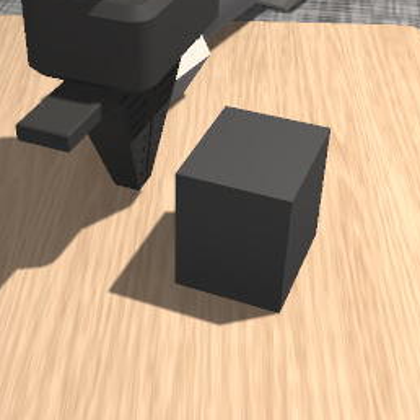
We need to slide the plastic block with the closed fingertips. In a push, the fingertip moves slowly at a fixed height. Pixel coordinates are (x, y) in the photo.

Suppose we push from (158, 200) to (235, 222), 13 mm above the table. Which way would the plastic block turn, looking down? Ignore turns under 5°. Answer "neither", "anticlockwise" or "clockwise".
neither
